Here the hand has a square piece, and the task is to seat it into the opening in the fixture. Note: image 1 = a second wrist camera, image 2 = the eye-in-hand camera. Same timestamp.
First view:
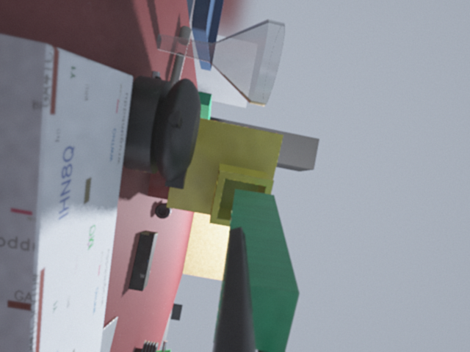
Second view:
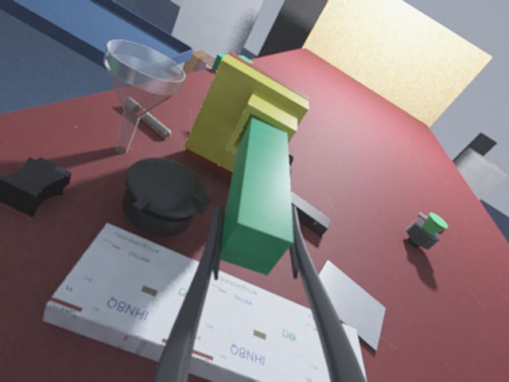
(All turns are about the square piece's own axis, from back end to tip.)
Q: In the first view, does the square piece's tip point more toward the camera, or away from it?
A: away
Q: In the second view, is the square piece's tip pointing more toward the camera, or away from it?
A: away
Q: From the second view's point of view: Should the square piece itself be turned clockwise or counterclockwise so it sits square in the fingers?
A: counterclockwise
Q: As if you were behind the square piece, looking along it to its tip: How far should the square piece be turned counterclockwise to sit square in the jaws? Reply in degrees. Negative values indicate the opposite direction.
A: 25.0
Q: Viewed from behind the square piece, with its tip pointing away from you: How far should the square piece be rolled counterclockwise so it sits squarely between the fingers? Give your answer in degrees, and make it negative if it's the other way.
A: 25.0
